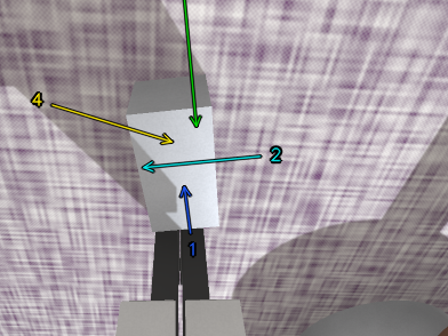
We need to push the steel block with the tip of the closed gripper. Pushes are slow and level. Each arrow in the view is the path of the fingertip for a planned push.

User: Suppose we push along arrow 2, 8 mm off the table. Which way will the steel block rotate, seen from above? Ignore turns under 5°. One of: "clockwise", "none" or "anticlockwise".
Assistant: clockwise
